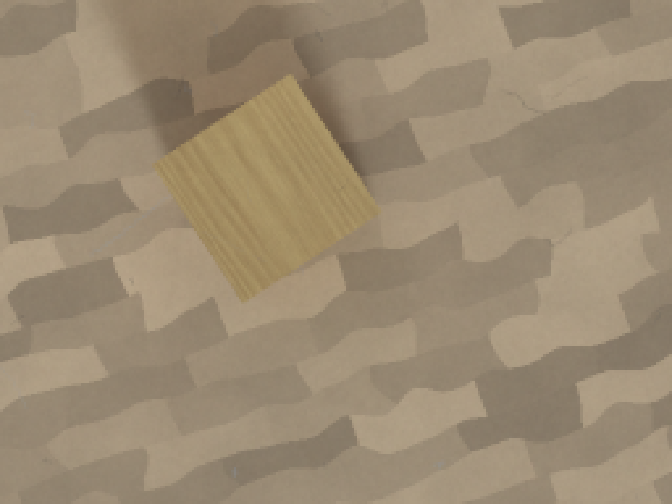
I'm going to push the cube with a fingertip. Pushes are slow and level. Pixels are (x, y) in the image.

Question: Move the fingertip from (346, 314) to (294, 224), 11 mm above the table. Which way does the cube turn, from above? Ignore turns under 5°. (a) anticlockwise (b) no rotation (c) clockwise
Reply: b
